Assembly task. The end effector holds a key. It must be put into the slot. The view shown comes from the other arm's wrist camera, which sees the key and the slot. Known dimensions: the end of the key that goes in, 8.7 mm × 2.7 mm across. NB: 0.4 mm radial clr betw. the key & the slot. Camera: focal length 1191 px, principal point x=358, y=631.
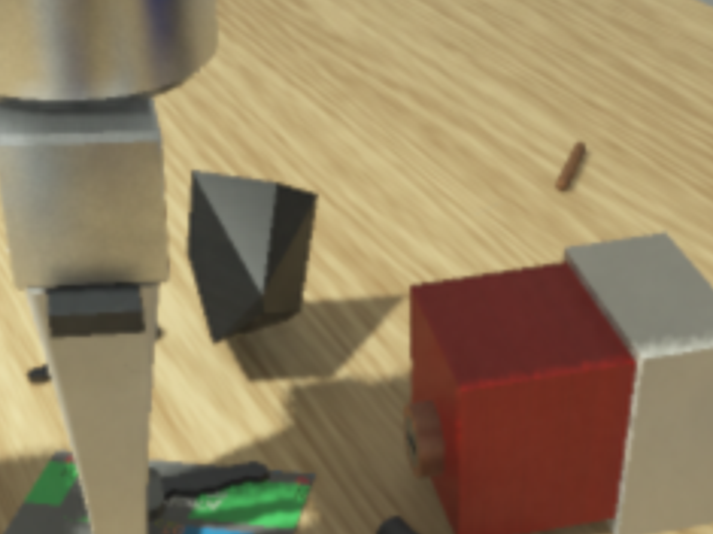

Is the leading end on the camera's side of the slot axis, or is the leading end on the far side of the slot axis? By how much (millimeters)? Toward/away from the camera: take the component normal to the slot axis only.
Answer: Hard to tell from this view: somewhere between 0.0 mm and 20.0 mm to the far side. I'd look again from closer, or from another side.
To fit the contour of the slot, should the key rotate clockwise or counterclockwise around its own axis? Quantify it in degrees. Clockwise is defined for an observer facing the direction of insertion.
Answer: Can't tell exactly from this view: probably between 28° clockwise and 18° counterclockwise. I'd look again from closer, or from another side.
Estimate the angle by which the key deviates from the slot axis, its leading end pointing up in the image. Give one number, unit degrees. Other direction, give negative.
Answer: 0
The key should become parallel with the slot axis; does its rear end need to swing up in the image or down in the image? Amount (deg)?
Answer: 0°
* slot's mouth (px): x=411, y=441
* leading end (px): x=268, y=472
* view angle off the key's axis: 86°
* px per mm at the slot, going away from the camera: 0.7
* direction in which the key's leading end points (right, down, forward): [0.98, -0.19, 0.11]
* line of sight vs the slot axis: 79°
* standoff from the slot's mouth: 40.4 mm
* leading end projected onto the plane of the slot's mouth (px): x=404, y=449
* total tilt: 0°
